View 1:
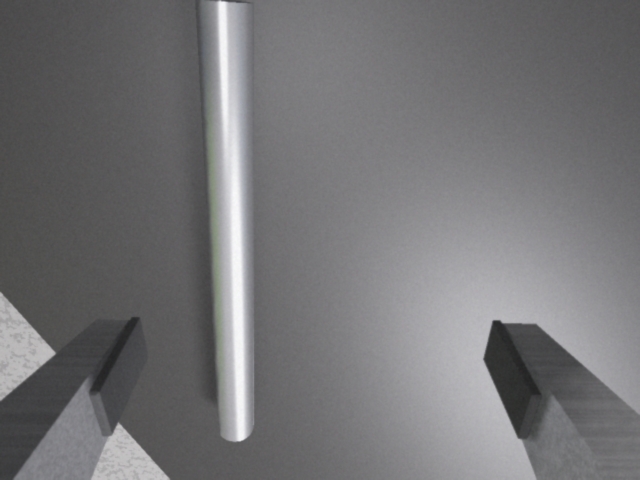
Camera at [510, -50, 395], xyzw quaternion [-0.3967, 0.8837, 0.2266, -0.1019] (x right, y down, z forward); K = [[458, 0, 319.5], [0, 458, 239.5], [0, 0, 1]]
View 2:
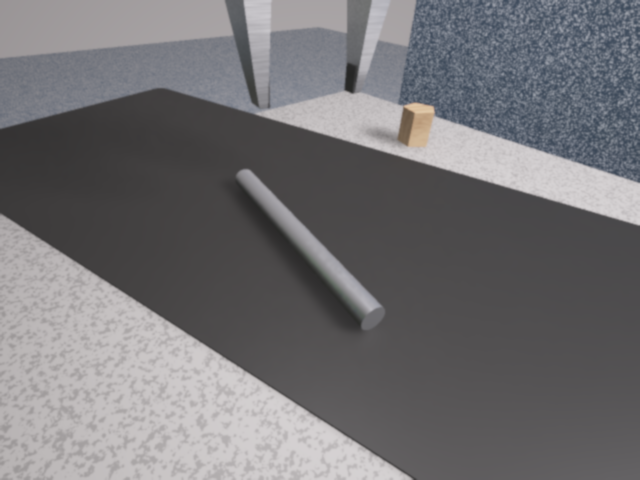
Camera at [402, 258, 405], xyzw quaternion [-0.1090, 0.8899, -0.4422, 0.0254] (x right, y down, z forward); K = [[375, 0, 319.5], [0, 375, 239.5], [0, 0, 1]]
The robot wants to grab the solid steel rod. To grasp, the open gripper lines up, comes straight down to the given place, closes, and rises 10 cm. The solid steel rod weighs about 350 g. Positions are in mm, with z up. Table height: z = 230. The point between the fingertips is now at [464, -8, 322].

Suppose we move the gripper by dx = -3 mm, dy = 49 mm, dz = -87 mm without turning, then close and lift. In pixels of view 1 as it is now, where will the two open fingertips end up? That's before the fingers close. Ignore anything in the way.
[147, 259] and [319, 261]

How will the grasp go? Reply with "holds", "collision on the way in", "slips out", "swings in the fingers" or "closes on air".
holds

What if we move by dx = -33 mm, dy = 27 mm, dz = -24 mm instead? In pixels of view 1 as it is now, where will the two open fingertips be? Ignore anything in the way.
[205, 394] and [440, 396]

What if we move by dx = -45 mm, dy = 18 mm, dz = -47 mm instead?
[264, 348] and [468, 350]

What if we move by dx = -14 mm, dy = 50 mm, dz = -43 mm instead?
[128, 352] and [337, 353]

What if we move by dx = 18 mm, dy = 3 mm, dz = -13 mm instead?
[90, 254] and [412, 257]

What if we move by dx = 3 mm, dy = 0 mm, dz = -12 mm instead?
[151, 293] and [462, 296]

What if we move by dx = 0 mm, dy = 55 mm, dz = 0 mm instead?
[4, 452] and [293, 454]

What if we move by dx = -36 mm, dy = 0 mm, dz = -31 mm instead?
[279, 337] and [518, 339]
